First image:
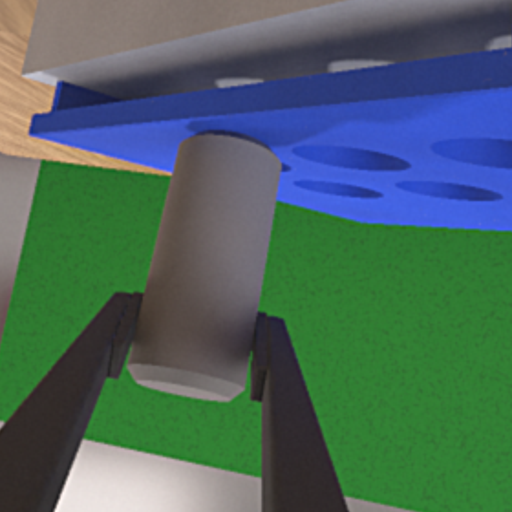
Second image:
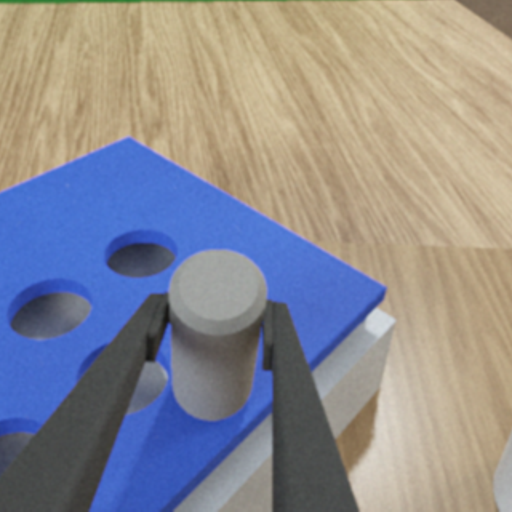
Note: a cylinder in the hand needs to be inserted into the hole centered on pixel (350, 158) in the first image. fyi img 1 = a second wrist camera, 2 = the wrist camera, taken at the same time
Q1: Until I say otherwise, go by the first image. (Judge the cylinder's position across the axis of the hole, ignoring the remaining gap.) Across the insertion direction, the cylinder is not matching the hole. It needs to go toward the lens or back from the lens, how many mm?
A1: Back from the lens, 3.6 mm.

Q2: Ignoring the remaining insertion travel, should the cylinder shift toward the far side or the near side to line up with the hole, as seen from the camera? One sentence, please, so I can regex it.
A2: It should shift toward the far side.

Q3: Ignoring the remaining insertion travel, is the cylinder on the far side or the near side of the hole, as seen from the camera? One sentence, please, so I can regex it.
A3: It is on the near side.

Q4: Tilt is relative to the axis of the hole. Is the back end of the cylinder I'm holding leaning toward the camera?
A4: Yes.

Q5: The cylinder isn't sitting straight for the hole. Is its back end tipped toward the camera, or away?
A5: Toward

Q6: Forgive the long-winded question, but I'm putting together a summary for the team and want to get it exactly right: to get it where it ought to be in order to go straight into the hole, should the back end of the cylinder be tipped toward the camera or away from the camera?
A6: Away

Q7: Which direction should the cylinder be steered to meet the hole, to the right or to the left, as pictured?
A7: It should be steered to the right.

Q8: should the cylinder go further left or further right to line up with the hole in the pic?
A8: further right
